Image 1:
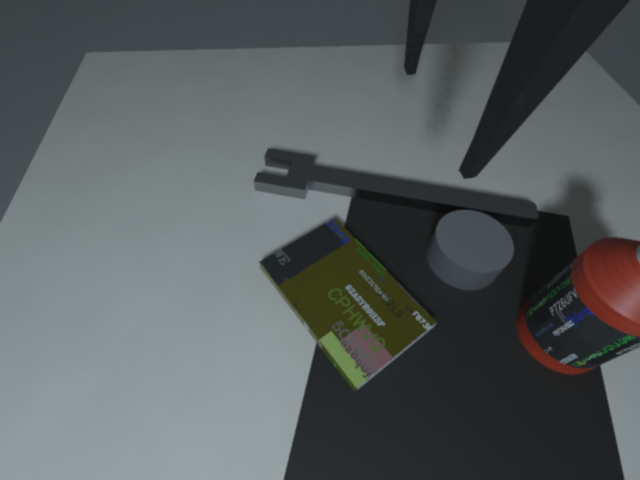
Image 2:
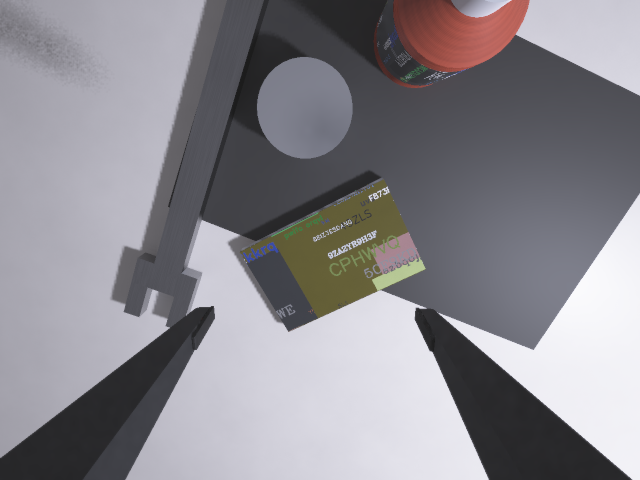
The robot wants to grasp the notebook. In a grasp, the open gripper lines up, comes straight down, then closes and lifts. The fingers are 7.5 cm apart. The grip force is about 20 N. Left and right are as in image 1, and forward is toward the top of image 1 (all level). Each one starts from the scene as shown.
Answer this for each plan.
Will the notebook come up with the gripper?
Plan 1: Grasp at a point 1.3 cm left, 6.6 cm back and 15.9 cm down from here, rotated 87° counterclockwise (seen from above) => No
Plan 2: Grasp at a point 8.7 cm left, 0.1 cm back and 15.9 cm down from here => No
